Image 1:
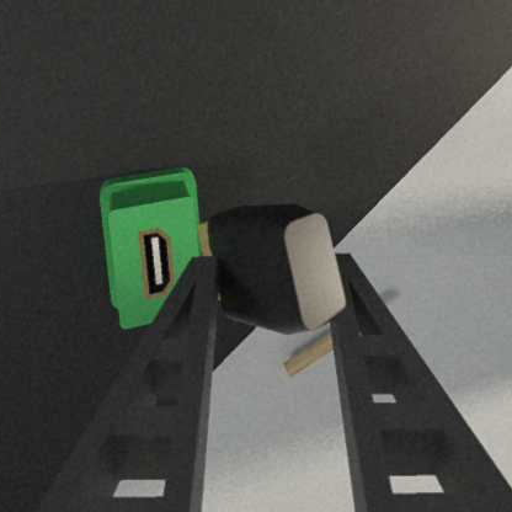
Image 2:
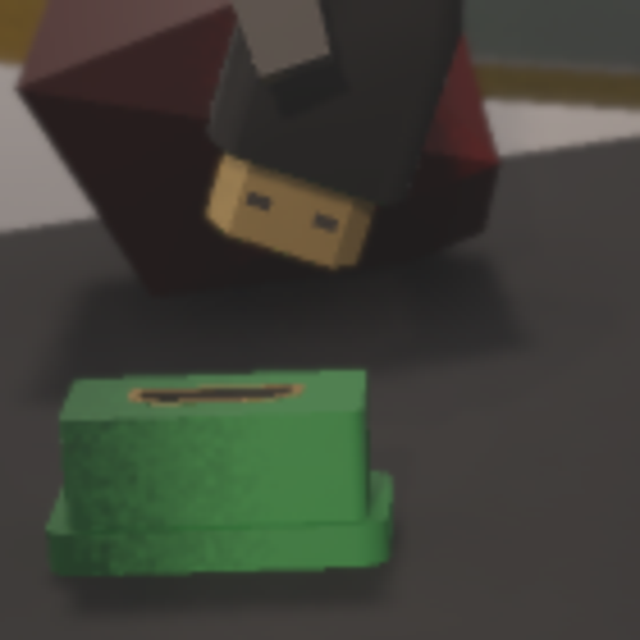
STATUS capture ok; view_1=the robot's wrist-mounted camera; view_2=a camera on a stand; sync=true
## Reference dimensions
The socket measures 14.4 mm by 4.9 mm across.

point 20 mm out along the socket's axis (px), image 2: [201, 172]
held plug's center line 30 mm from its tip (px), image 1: [308, 268]
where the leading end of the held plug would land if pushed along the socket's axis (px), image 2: [290, 415]
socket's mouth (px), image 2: [215, 395]
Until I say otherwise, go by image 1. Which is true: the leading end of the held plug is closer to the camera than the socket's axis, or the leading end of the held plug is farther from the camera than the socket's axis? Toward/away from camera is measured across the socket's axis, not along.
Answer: closer
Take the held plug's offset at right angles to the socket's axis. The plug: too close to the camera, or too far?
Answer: Too close
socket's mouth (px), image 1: [157, 262]
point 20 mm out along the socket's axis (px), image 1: [166, 318]
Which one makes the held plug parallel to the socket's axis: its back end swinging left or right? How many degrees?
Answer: left, 24°
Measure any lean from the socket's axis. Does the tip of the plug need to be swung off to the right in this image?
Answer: Yes.
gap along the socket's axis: 15.5 mm
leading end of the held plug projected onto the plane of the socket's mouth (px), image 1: [200, 222]
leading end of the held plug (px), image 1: [213, 257]
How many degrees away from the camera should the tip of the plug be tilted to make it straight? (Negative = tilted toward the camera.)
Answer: -18°
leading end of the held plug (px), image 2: [281, 239]
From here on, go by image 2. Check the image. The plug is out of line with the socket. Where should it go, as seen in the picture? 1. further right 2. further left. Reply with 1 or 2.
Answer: 2
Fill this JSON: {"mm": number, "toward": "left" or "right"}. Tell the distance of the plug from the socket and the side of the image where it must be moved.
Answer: {"mm": 6.9, "toward": "left"}
